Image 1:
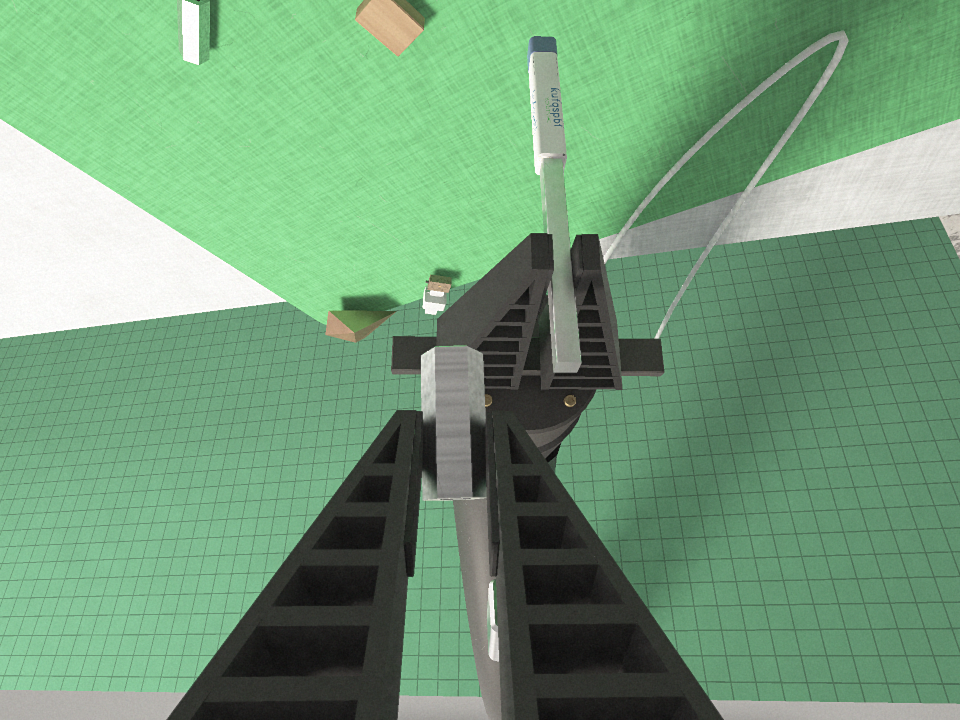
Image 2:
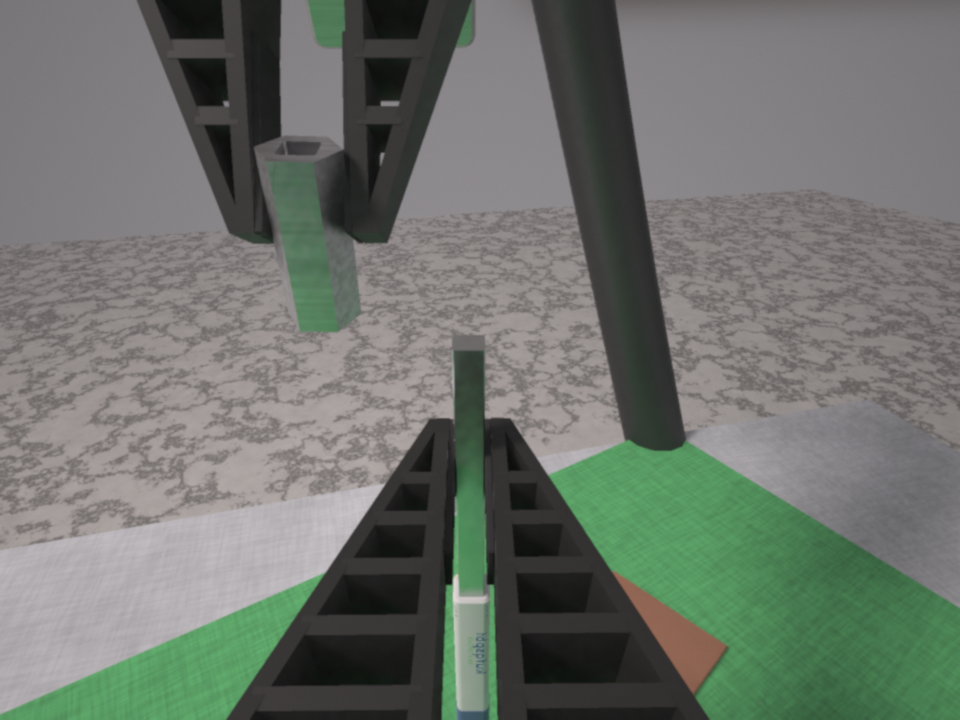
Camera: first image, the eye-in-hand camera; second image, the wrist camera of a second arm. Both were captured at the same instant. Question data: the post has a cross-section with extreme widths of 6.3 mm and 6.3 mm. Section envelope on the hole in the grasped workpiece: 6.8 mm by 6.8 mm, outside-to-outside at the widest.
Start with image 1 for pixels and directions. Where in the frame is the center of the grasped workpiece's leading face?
(451,353)
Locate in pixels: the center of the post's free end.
(567,367)
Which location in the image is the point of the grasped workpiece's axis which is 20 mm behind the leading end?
(454,437)
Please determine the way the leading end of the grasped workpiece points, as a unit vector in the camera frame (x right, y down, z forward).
[-0.04, -0.96, 0.27]
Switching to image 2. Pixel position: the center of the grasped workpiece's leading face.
(325,314)
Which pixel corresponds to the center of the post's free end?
(468,342)
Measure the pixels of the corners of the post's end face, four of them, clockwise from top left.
(452,335), (484,334), (485,350), (451,350)
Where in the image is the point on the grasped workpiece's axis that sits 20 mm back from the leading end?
(310,224)
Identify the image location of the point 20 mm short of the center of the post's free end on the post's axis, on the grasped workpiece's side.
(467,240)
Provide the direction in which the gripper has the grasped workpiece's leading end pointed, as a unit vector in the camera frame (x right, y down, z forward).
[-0.04, 0.78, 0.63]
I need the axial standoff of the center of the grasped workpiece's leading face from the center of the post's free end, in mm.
1.3
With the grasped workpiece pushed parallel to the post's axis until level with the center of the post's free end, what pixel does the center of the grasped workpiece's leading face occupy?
(326,320)
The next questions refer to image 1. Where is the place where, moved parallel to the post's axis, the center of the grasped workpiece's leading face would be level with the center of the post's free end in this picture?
(451,348)
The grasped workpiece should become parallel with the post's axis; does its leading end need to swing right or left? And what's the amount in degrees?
1° right
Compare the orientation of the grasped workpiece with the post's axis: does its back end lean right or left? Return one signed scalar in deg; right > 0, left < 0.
1
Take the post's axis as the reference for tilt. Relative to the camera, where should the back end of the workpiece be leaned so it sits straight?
Toward the camera
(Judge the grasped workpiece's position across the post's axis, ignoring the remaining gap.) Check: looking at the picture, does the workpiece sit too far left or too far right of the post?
Too far left
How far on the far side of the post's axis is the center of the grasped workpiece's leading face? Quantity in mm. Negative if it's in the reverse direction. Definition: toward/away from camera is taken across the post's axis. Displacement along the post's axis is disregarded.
-13.1
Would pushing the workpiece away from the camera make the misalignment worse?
No
